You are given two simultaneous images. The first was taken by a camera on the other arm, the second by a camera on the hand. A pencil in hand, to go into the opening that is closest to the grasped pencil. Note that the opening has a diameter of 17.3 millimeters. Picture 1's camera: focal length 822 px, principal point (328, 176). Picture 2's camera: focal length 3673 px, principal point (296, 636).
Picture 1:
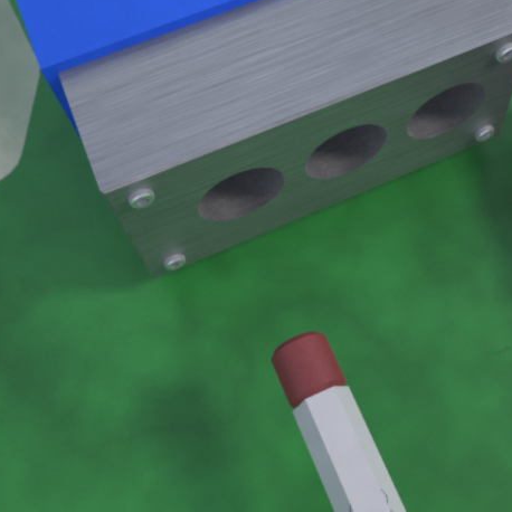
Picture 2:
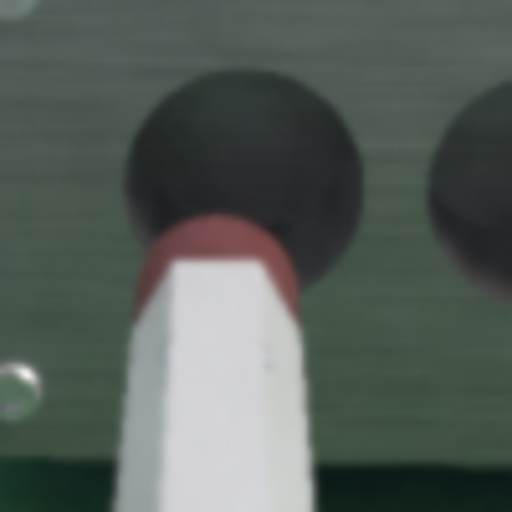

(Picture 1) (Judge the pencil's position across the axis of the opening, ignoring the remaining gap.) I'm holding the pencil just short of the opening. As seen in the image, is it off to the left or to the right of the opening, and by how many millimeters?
To the left, 1.9 mm

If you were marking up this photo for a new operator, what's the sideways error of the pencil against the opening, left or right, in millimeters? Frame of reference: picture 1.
Left, 1.9 mm
